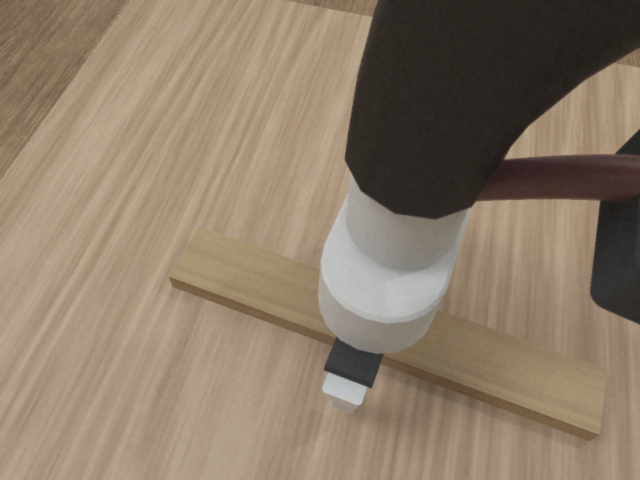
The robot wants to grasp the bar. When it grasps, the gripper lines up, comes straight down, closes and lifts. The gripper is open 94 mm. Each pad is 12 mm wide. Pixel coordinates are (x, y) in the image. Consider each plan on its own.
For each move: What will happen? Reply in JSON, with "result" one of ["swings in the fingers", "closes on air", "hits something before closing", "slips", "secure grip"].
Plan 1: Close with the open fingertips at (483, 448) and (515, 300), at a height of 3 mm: {"result": "secure grip"}
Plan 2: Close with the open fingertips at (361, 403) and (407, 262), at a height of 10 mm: {"result": "secure grip"}
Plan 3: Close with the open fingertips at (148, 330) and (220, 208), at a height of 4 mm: {"result": "secure grip"}
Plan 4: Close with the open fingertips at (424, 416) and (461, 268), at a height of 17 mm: {"result": "closes on air"}
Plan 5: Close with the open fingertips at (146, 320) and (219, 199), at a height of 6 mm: {"result": "secure grip"}
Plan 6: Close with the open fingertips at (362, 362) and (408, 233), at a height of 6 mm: {"result": "secure grip"}
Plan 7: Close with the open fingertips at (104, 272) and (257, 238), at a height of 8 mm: {"result": "slips"}
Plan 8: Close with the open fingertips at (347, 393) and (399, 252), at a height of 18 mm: {"result": "closes on air"}
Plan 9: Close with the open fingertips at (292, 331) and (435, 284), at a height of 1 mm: {"result": "hits something before closing"}
